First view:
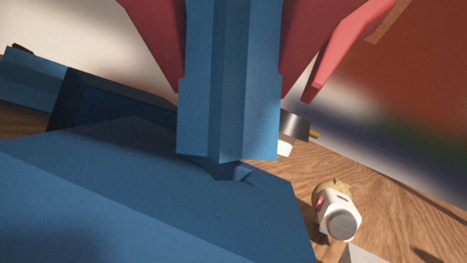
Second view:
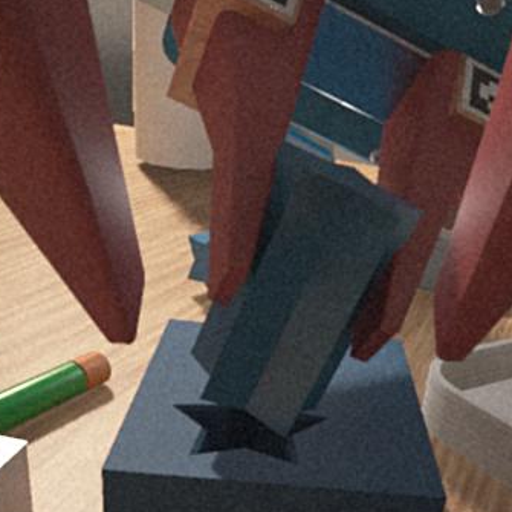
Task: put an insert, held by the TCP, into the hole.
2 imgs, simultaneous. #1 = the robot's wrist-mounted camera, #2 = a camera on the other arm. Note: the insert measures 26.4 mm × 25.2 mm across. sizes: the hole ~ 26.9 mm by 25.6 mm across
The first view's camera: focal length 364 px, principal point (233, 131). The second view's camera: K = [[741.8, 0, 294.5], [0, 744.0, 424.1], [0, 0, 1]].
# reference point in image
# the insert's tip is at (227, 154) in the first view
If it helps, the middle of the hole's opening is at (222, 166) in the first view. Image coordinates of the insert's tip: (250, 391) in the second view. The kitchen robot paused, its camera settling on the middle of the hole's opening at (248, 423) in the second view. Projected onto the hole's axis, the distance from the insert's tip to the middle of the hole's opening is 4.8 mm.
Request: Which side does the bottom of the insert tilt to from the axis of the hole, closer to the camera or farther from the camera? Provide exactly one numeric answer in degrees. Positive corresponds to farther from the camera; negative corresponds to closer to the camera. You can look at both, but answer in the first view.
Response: -1
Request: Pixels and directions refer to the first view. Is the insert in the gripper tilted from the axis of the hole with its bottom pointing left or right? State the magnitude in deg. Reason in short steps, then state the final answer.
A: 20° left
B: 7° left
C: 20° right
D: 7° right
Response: Bottom at (227, 154)
30 mm back along its center line: (233, 40)
If it were straight, that would be at (272, 49)
The difference has a component of 38.9 px left
At about 3.83 px/mm, that's 38.9 / 3.83 = 10.2 mm
Its top leans asin(10.2 / 30) = 20° that way, so its bottom points right
So: C
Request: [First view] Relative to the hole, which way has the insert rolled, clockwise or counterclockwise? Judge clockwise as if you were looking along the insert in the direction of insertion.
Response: Clockwise
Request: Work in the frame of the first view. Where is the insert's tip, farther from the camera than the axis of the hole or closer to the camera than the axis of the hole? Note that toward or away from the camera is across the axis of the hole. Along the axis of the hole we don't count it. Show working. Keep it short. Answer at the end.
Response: The first view: bottom at (227, 154), hole at (222, 166)
The second view: bottom at (250, 391), hole at (248, 423)
Let g be the gap along the axis, d the offset away from the first view's camera, and s the offset to the right in the first view
s ≈ 0.1 mm
In the first view it looks 3.8 mm out along the axis: 0.97 g + 0.23 d = 3.8
In the second view it looks 6.1 mm out along the axis: 0.87 g - 0.49 d + 0.01 s = 6.1
Solving: g = 4.8 mm, d = -3.9 mm
So: Closer
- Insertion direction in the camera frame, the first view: [-0.39, 0.91, 0.13]
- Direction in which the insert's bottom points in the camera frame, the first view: [-0.05, 0.99, 0.11]
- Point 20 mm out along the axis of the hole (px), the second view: (255, 322)
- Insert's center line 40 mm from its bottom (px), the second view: (347, 192)
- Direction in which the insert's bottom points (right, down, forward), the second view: [-0.42, 0.79, 0.45]
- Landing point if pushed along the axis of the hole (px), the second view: (249, 413)
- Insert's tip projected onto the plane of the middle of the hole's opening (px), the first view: (221, 170)
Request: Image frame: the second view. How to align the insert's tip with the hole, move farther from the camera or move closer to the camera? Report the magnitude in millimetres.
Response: Closer, 3.9 mm
